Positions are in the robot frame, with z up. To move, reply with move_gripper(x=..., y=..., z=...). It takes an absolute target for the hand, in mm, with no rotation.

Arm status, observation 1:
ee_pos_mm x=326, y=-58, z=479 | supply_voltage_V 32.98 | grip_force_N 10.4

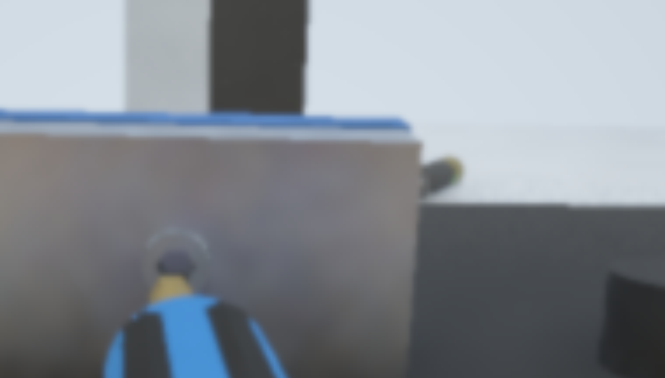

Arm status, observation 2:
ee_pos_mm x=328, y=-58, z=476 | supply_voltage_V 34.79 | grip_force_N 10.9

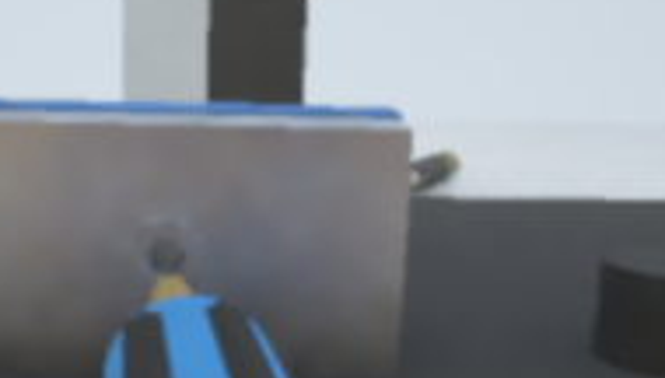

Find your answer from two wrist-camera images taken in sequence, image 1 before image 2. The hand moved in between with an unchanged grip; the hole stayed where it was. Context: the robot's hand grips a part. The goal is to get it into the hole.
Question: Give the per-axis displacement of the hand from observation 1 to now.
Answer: x=2, y=0, z=-3
